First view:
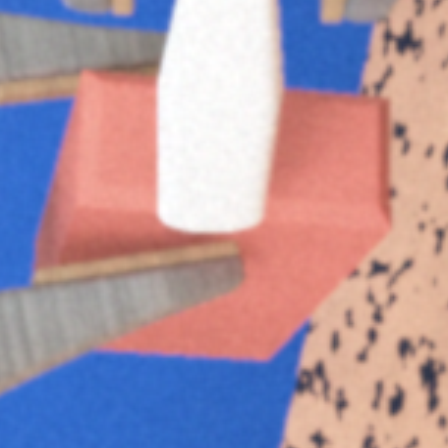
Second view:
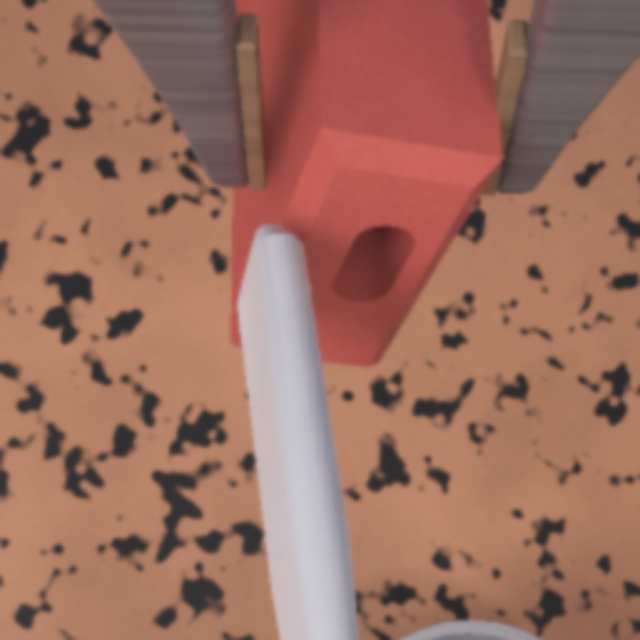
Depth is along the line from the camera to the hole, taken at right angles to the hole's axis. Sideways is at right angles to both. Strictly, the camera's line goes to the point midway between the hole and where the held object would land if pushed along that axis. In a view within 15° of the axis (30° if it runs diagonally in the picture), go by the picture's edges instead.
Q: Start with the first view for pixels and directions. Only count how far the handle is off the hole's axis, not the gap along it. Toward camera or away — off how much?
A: 11.7 mm toward the camera.
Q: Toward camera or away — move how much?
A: 11.7 mm away from the camera.
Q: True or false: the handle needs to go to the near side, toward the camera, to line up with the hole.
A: False
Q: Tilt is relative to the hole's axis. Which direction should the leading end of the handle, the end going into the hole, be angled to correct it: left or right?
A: left
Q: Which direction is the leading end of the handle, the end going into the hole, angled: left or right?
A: right
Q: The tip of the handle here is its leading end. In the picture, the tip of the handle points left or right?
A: right
